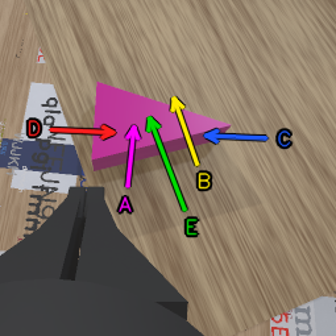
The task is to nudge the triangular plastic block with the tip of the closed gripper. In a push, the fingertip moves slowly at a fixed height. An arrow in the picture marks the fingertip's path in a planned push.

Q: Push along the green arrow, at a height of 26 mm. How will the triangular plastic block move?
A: It slides, and turns counterclockwise by about 20° (seen from above).
